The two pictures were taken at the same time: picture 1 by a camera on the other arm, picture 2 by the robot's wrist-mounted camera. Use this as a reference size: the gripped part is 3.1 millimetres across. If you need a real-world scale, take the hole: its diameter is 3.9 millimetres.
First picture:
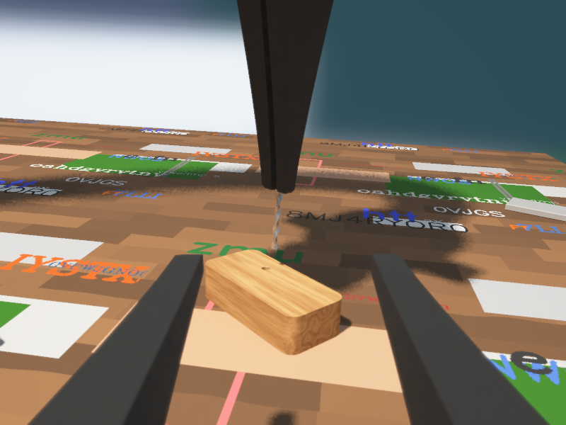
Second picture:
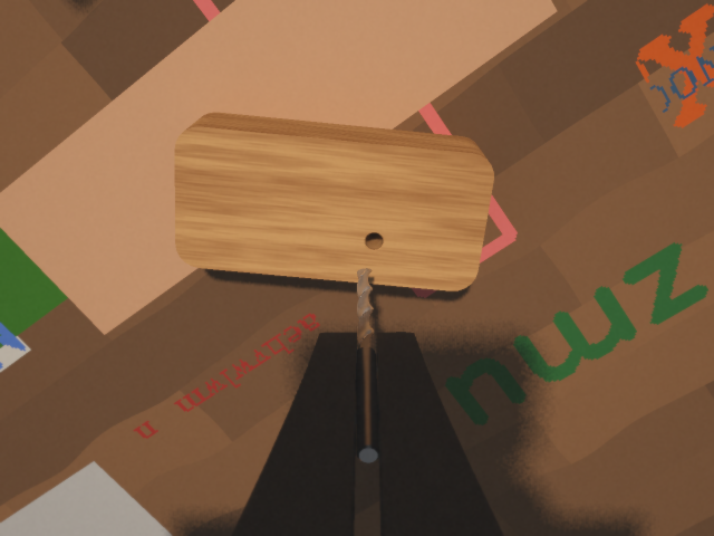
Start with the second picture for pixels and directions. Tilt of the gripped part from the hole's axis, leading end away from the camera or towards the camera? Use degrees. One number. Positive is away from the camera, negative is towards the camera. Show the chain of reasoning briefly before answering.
If it were straight, the gripped part would be seen about 22° from end-on
It's seen about 27° from end-on
Its tail end leans 27 - 22 = 5° away from the camera, so its leading end points towards the camera
So: -5
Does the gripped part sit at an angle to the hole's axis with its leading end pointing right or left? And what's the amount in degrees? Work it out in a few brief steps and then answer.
Leading end at (364, 271)
50 mm back along its center line: (367, 436)
If it were straight, that would be at (363, 413)
The difference has a component of 3.9 px right
At about 7.34 px/mm, that's 3.9 / 7.34 = 0.5 mm
Its tail end leans asin(0.5 / 50) = 1° that way, so its leading end points left
So: Left, 1°
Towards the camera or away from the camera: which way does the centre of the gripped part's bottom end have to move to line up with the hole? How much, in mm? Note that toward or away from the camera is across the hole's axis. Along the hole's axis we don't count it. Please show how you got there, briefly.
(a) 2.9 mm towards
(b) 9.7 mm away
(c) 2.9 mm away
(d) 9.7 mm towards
The second picture: leading end at (364, 271), hole at (374, 241)
The first picture: leading end at (274, 248), hole at (266, 268)
Let g be the gap along the axis, d the offset away from the second picture's camera, and s the offset to the right in the second picture
s ≈ -2.1 mm
In the second picture it looks 5.9 mm out along the axis: 0.34 g + 0.94 d + 0.02 s = 5.9
In the first picture it looks 8.9 mm out along the axis: 0.91 g + 0.3 d + 0.29 s = 8.9
Solving: g = 9.5 mm, d = 2.9 mm
So: a
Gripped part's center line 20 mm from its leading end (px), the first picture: (277, 206)
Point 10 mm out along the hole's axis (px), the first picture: (266, 248)
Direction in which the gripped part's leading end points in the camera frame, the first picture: [-0.09, 0.97, 0.25]
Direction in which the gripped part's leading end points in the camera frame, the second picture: [-0.01, -0.45, 0.89]
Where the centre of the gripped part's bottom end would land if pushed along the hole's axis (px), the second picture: (364, 254)
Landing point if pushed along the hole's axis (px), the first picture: (273, 267)
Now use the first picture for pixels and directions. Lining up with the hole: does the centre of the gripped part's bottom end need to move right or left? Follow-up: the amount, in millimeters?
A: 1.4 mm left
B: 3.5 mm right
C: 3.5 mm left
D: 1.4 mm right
C
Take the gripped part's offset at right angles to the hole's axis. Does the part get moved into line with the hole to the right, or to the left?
left
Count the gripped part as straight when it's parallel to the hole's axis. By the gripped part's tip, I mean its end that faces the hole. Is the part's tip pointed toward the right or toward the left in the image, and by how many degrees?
Toward the left, 3°
